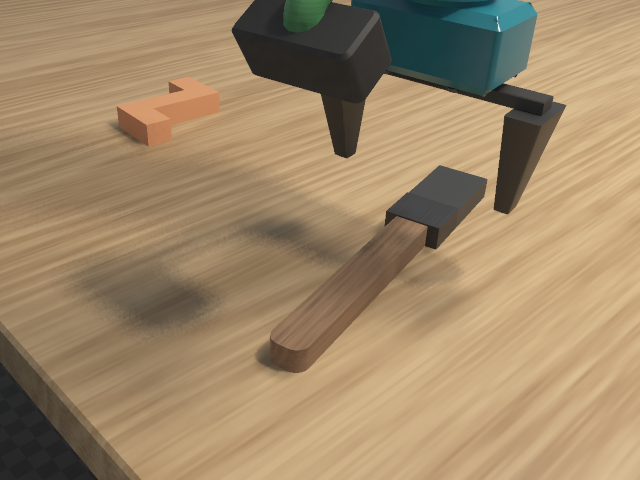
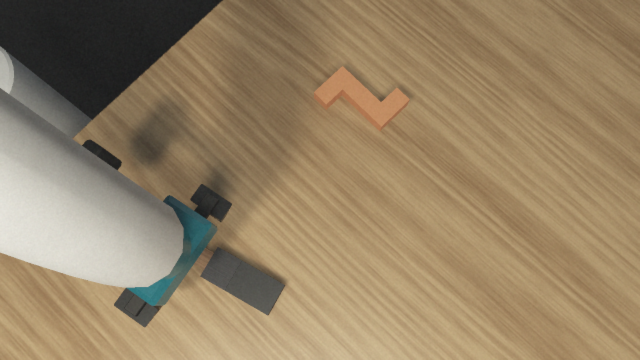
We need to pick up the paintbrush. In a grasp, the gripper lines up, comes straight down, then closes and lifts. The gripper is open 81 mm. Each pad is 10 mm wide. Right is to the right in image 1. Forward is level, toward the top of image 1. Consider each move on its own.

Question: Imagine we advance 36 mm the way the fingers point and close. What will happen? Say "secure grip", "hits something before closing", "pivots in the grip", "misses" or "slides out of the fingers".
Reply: secure grip

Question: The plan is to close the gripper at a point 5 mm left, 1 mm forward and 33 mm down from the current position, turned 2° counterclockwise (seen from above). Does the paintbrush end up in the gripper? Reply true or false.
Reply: true

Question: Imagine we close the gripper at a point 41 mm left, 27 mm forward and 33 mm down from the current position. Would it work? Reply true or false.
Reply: false

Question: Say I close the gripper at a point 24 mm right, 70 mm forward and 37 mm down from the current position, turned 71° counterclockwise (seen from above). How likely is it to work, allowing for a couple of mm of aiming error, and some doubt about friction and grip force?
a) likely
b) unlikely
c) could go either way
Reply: b

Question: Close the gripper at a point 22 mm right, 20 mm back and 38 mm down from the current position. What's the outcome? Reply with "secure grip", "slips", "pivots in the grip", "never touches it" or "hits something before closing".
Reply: hits something before closing

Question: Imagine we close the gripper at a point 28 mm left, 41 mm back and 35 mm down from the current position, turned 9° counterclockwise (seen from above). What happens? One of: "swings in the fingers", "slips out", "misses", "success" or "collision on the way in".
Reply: success
